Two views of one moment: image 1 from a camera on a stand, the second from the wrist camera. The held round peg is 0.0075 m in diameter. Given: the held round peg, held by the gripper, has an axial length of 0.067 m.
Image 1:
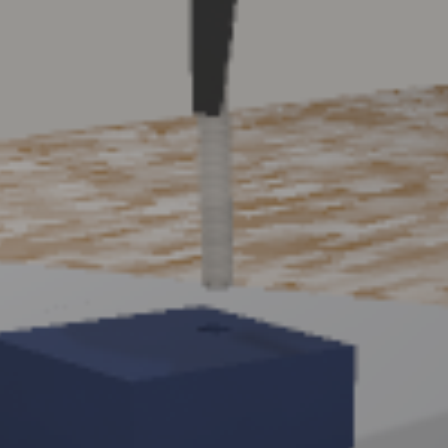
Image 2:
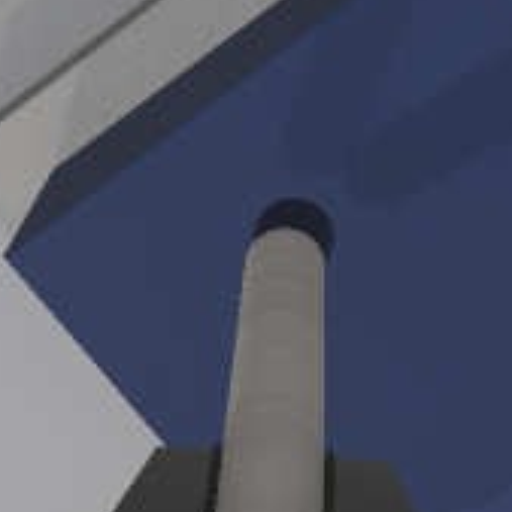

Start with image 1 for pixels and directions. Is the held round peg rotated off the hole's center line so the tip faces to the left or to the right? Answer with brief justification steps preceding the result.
Tip at (218, 287)
30 mm back along its center line: (215, 161)
If it were straight, that would be at (222, 161)
The difference has a component of 7.3 px to the left
At about 4.23 px/mm, that's 7.3 / 4.23 = 1.7 mm
Its tail end leans asin(1.7 / 30) = 3° that way, so its tip points to the right
Answer: right

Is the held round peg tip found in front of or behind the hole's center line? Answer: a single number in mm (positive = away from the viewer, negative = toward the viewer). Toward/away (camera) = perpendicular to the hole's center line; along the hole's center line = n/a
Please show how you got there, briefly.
Image 1: tip at (218, 287), hole at (214, 329)
Image 2: tip at (285, 261), hole at (293, 237)
Let g be the gap along the axis, d the offset away from image 1's camera, and s the offset to the right in image 1
s ≈ 0.7 mm
In image 1 it looks 9.8 mm out along the axis: 0.98 g + 0.2 d = 9.8
In image 2 it looks -0.6 mm across the axis (right is positive): -1.0 d - 0.02 s = -0.6
Solving: g = 9.9 mm, d = 0.6 mm
Answer: 0.6

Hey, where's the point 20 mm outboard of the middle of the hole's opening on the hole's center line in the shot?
(216, 245)

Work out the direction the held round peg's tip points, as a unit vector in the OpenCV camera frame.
[0.02, 1.00, 0.06]

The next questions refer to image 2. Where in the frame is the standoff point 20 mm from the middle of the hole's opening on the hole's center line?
(289, 304)

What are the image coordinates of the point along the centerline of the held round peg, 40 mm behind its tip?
(272, 461)

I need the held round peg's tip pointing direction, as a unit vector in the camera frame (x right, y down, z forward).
[-0.02, -0.37, 0.93]

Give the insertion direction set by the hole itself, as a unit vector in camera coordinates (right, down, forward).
[-0.02, -0.32, 0.95]

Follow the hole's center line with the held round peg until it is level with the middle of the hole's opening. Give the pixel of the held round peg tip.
(287, 230)

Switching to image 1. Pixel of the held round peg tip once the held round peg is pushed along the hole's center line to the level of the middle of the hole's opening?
(217, 328)

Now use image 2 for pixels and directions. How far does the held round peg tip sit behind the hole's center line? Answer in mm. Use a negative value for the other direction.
-0.6

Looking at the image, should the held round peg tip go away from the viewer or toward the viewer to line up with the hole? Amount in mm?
away, 0.6 mm
